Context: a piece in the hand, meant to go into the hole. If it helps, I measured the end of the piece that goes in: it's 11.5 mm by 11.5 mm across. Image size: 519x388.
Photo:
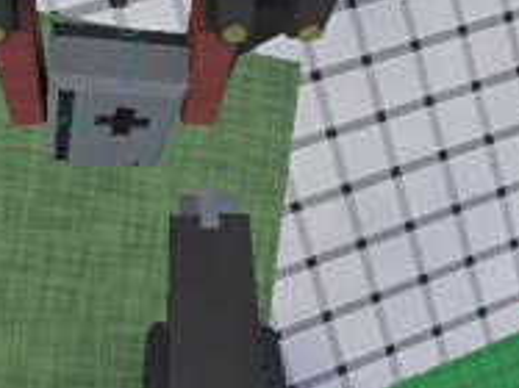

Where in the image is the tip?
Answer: [206, 196]
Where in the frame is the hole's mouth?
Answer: [122, 122]
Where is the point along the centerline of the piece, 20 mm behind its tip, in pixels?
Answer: [209, 289]
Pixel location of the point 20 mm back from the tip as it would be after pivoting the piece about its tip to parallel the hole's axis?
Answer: [209, 289]
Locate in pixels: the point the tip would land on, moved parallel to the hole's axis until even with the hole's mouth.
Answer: [201, 93]
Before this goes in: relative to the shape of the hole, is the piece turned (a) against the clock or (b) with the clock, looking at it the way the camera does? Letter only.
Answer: a
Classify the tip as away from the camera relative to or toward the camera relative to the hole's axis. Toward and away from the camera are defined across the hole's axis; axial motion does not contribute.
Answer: Toward
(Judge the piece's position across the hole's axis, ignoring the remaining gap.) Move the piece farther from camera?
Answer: Yes
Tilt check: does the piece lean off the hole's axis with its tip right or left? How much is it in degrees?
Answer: 0°
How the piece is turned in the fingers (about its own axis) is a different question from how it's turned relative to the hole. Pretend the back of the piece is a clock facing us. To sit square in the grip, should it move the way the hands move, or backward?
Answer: It should move the way the hands move, 10°.
